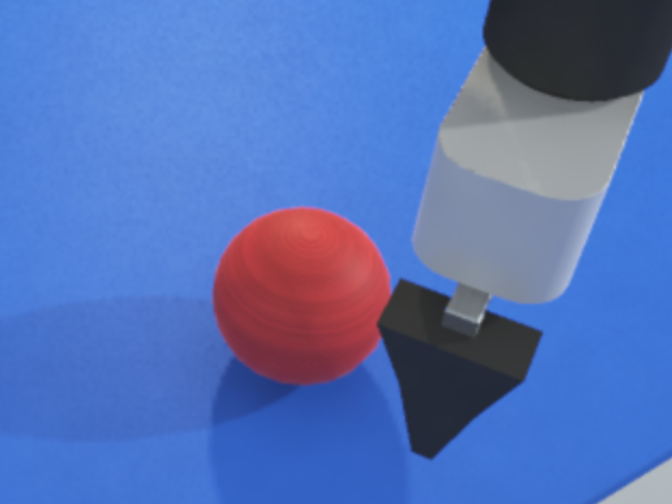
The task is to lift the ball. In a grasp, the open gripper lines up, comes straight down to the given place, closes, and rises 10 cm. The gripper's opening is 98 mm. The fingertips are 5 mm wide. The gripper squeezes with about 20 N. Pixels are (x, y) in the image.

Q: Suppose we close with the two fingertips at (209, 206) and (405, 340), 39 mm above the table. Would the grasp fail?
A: No.
